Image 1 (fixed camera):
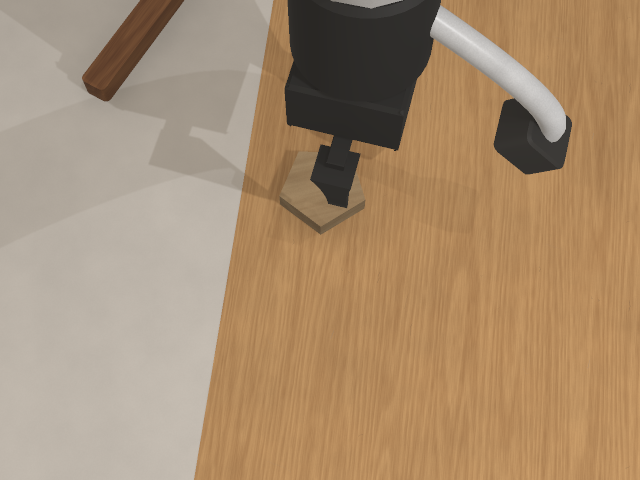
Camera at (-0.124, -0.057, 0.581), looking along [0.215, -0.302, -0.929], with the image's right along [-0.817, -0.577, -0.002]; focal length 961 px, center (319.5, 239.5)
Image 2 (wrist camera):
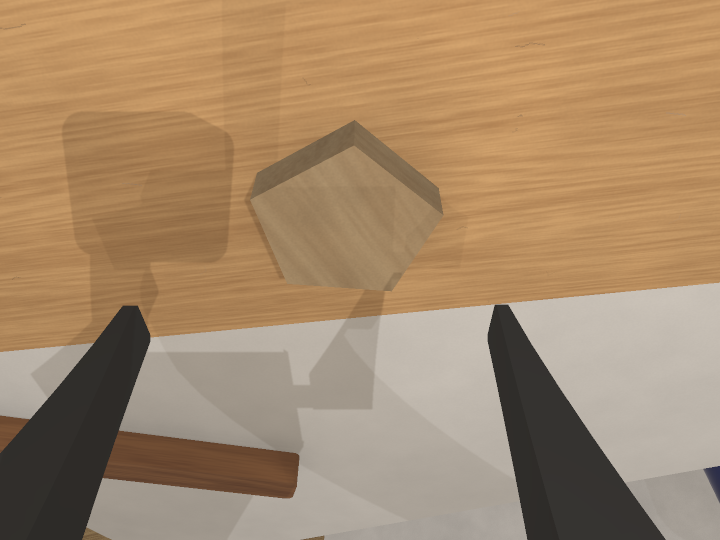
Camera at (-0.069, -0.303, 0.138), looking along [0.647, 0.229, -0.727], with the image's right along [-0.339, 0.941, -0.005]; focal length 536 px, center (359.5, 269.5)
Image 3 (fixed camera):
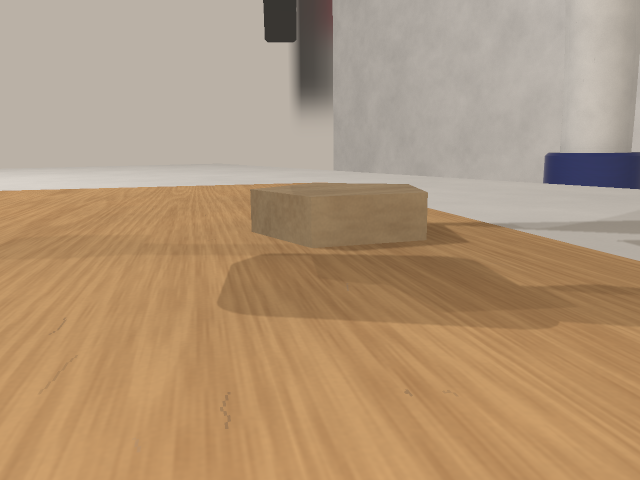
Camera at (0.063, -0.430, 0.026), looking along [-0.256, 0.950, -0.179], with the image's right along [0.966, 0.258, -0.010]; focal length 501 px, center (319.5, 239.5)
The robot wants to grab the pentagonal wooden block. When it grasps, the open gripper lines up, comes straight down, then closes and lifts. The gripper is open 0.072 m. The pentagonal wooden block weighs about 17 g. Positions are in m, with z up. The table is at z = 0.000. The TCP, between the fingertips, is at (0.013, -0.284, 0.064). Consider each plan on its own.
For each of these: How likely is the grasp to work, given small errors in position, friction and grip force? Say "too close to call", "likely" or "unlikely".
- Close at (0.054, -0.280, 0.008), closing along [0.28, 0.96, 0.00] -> unlikely
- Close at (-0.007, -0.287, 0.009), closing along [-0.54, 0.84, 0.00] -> unlikely
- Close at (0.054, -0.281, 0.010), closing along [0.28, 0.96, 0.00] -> unlikely
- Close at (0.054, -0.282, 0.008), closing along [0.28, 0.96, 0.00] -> unlikely
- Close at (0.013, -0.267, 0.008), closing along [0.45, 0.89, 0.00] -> likely
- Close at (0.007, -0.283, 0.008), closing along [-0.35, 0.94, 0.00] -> unlikely
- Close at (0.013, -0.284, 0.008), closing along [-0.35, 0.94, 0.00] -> too close to call
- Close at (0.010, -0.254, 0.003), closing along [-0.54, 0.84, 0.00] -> unlikely
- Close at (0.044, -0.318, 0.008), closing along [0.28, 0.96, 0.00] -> unlikely
